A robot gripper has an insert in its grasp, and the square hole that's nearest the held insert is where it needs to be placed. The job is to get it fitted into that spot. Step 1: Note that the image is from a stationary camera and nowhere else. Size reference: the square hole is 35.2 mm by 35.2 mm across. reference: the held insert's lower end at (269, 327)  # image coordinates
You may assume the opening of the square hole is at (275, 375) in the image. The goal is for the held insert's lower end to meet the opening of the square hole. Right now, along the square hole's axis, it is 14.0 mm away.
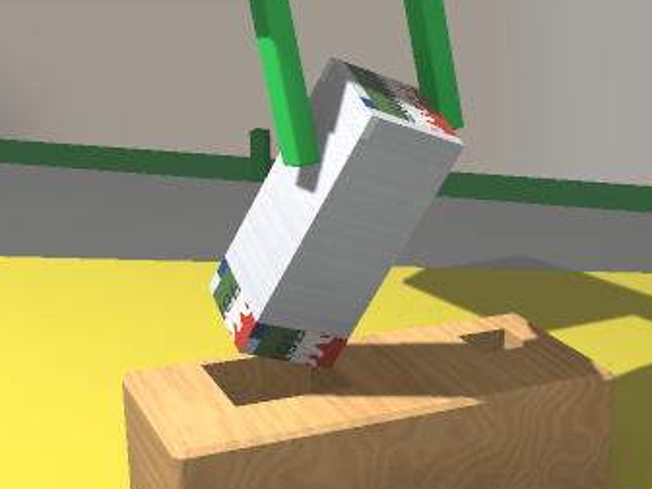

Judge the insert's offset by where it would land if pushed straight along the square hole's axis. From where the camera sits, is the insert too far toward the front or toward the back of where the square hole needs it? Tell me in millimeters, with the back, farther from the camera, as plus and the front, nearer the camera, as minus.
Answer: +3.8 mm

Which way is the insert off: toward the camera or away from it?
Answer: Away from the camera, 3.8 mm.

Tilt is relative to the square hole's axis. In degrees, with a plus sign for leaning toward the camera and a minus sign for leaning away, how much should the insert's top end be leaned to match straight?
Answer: -14°

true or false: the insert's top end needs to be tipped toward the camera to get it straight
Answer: false

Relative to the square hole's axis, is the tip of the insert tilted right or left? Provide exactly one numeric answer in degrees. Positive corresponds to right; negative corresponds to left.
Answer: -27

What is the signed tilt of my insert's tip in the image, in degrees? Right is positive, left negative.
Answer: -27°
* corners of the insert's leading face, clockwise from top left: (208, 286), (297, 304), (331, 368), (238, 353)
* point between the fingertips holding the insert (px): (375, 146)
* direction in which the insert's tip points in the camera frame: [-0.50, 0.77, 0.40]
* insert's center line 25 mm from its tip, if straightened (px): (266, 245)
